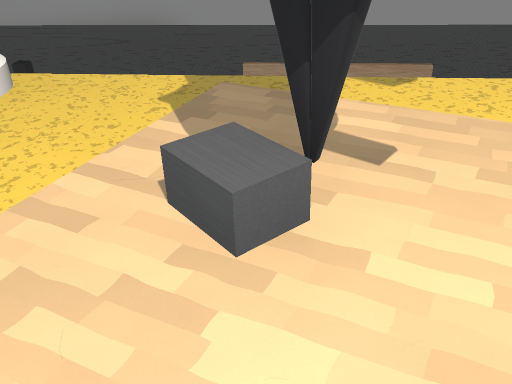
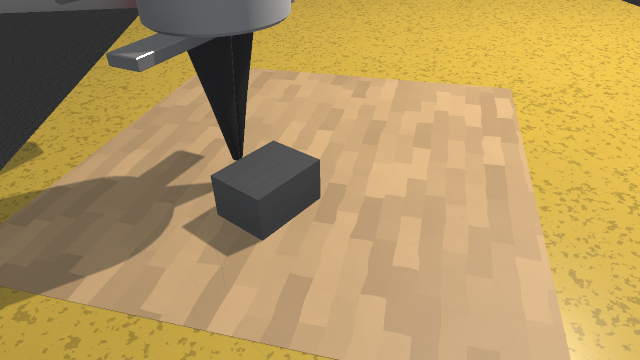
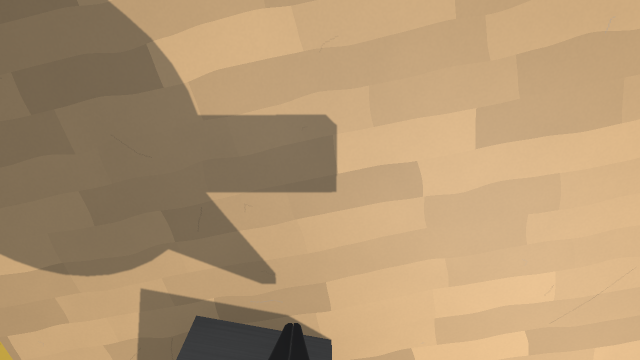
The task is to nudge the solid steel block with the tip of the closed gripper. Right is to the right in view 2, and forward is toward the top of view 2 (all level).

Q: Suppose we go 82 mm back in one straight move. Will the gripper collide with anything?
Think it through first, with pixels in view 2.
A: Path of the gripper's tip: [237, 159] to [211, 251]
Height above the table: 15 mm to 15 mm
After 21 mm, a finger hits the solid steel block at [227, 157].
Answer: Yes.
